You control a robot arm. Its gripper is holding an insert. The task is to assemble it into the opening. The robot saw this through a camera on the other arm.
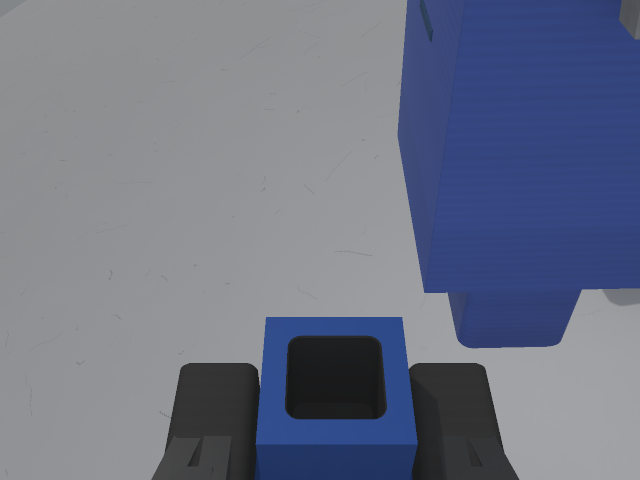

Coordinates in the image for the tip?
(499, 308)

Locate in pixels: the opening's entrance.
(335, 375)

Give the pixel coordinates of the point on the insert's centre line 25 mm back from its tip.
(565, 69)

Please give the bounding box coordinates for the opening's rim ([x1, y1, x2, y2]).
[286, 336, 386, 418]

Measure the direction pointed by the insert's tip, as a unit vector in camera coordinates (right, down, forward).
[0.03, 0.72, 0.70]

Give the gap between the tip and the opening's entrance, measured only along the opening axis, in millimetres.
9 mm

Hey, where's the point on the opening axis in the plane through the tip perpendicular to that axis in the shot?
(336, 321)

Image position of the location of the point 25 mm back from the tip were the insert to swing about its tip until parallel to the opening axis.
(575, 68)

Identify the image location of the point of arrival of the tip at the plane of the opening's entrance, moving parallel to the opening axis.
(482, 363)

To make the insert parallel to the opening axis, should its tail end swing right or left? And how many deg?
Right, 1.5°

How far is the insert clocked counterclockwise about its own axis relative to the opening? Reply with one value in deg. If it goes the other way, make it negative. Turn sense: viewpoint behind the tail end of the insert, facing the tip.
+0.4

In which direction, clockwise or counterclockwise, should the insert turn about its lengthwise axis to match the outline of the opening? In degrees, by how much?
Clockwise, 0.4°

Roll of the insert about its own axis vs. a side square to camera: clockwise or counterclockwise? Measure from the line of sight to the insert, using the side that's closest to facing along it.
Counterclockwise

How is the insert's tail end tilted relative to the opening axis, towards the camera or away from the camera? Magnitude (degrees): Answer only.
Towards, 0.4°

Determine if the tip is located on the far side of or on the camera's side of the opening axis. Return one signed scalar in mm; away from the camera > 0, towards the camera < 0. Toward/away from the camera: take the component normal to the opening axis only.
+5

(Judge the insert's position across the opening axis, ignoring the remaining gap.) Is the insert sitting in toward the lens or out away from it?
out
